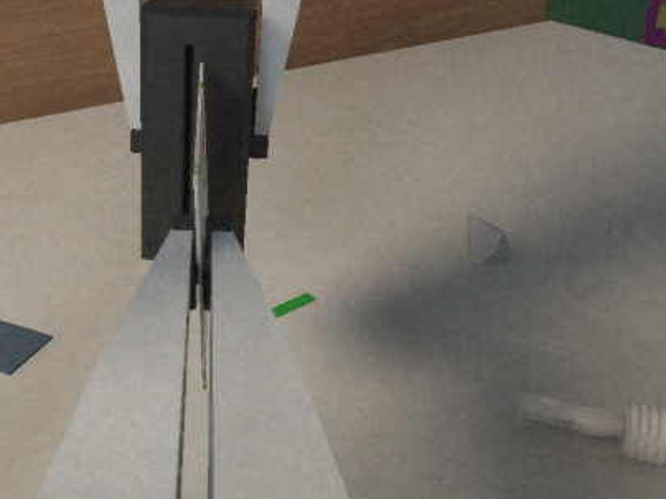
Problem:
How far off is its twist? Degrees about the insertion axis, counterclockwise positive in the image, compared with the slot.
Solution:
+3
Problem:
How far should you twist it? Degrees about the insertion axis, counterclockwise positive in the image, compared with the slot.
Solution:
-3
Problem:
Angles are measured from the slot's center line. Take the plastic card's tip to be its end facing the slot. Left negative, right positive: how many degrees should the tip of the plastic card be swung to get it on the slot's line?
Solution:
5°
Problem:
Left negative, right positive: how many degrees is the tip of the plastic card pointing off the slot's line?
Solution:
-5°
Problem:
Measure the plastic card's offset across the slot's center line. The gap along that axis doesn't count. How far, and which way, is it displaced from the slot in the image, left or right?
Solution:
6.4 mm right
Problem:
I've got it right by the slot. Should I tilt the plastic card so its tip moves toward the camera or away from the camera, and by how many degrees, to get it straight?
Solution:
Tip away from the camera, 5°
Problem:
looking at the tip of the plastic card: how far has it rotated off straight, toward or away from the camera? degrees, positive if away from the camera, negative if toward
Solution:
-5°
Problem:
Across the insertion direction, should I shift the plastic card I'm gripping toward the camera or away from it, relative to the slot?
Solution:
I should shift it toward the camera.
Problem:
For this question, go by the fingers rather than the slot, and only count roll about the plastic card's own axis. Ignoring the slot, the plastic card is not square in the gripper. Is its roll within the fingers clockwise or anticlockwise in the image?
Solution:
Anticlockwise
